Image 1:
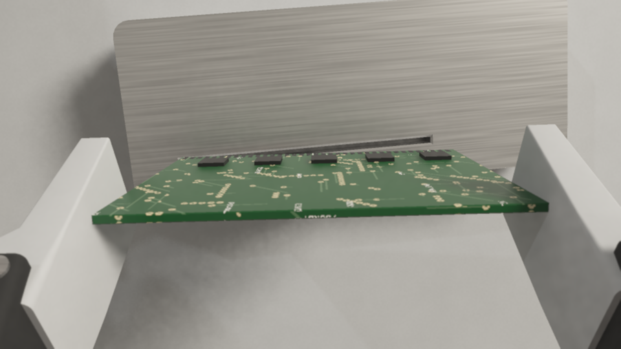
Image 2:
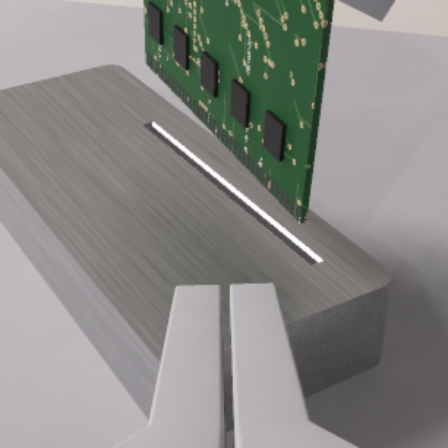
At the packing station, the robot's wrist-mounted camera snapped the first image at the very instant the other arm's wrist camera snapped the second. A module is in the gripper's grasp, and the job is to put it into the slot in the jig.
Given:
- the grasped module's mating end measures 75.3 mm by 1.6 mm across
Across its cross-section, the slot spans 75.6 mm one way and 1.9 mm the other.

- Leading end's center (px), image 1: [317, 156]
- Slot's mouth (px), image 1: [307, 151]
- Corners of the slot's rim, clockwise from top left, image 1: [184, 159], [426, 137], [426, 143], [185, 165]
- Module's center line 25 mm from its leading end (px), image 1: [317, 172]
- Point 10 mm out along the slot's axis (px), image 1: [310, 155]
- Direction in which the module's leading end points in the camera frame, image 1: [0.01, -0.18, 0.98]
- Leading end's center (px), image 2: [216, 134]
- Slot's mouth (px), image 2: [221, 184]
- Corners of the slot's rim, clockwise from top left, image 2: [147, 126], [154, 125], [315, 256], [307, 259]
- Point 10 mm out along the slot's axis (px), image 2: [220, 144]
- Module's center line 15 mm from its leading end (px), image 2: [218, 71]
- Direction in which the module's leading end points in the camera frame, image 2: [-0.03, 0.71, 0.70]
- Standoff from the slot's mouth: 11.9 mm
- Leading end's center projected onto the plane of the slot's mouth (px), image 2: [217, 180]
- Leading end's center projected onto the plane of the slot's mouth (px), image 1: [313, 150]
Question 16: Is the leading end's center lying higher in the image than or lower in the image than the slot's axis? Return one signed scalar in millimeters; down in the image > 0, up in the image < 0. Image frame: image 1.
-0.2
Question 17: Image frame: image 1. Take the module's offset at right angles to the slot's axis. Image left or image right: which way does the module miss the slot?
Image right
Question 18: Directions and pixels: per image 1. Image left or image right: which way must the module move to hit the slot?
Image left
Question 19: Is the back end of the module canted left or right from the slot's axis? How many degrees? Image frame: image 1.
5° left
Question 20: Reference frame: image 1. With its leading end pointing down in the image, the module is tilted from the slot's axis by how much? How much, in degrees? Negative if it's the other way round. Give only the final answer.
-1
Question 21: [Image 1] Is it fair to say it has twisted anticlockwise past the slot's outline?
No
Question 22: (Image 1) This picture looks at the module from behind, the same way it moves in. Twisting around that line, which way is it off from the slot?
Clockwise.
